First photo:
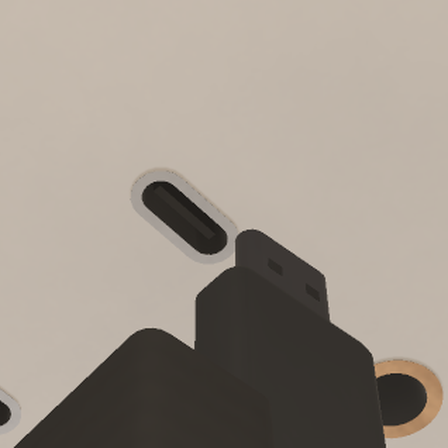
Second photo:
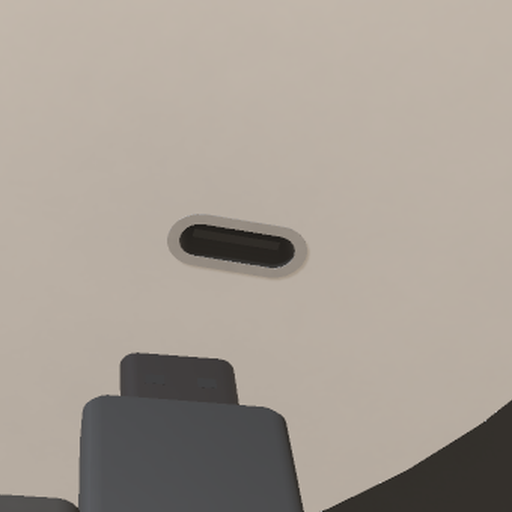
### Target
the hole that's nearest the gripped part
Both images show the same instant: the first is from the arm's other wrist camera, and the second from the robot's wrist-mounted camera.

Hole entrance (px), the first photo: x=185, y=218
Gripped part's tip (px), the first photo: x=280, y=259
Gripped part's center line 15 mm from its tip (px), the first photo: x=290, y=410
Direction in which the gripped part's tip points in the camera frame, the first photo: [0.06, -0.52, 0.85]
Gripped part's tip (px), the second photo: x=176, y=368
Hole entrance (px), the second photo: x=237, y=246
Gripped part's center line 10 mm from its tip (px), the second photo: x=184, y=457
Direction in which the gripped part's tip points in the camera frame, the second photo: [0.05, -0.41, 0.91]
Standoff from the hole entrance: 8.0 mm
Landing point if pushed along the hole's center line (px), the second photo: x=171, y=297
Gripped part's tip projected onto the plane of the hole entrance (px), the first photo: x=269, y=203
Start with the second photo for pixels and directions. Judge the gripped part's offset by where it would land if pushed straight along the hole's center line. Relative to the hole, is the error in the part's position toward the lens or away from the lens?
Away from the lens
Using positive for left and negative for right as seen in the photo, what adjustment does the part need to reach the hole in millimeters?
-5.4 mm
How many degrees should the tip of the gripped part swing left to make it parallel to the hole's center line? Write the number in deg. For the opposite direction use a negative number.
-1
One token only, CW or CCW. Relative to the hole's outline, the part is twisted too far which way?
CCW
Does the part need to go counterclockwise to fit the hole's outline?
No
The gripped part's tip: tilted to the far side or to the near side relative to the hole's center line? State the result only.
Far side
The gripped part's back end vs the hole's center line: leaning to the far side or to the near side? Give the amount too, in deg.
Near side, 7°
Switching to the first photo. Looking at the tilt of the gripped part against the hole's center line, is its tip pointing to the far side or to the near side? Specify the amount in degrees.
Near side, 5°
